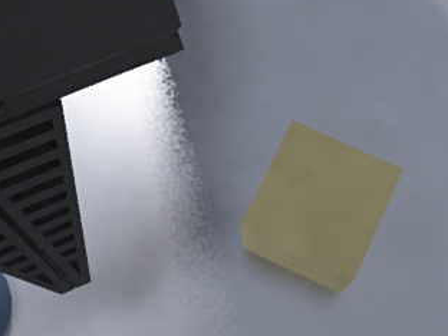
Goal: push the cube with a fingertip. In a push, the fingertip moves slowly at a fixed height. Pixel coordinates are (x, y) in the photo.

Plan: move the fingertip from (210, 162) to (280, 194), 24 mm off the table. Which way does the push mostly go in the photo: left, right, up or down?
right

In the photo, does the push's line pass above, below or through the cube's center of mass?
Through it

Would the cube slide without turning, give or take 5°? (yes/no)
yes
